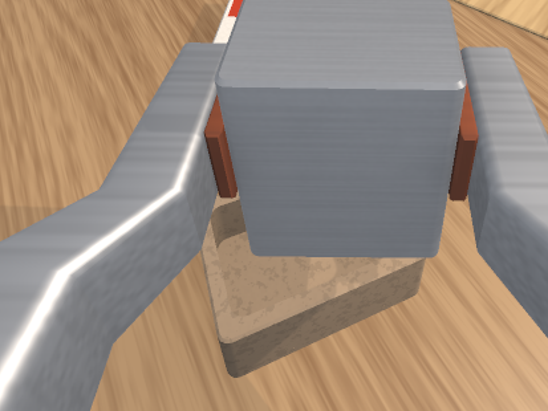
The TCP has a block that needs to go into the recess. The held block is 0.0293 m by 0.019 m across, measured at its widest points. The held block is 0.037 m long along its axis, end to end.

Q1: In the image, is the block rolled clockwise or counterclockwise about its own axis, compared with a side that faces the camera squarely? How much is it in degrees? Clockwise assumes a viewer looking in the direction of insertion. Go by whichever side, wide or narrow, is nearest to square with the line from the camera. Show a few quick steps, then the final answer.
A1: Across its lower end, its midline runs from [263, 203] to [430, 205]
Square to the camera, that would run from [262, 208] to [429, 201]
So it's rolled about 3° clockwise
Answer: 3° clockwise

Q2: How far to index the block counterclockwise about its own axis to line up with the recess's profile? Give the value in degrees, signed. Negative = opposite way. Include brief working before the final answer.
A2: Across its lower end, its midline runs from [263, 203] to [430, 205]
Matched to the recess, that would run from [265, 236] to [419, 176]
So it's rolled about 25° clockwise
Answer: 25

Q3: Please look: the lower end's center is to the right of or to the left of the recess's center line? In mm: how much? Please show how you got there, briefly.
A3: Lower end at [346, 204], recess at [307, 227]
Gap along the axis ≈ 6.9 mm
Pushed straight in, it lands at [345, 227]
Its miss has a component of 38.1 px right
Scale that way ≈ 5.69 px/mm
Offset = 38.1 / 5.69 = 6.7 mm
Answer: 6.7 mm right

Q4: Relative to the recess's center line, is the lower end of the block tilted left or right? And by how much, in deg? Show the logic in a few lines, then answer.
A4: Lower end at [346, 204]
30 mm back along its center line: [344, 72]
If it were straight, that would be at [353, 75]
The difference has a component of 8.4 px left
At about 7.4 px/mm, that's 8.4 / 7.4 = 1.1 mm
Its tail end leans asin(1.1 / 30) = 2° that way, so its lower end points right
Answer: 2° right

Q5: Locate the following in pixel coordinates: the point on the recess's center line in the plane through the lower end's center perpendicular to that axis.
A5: [307, 204]
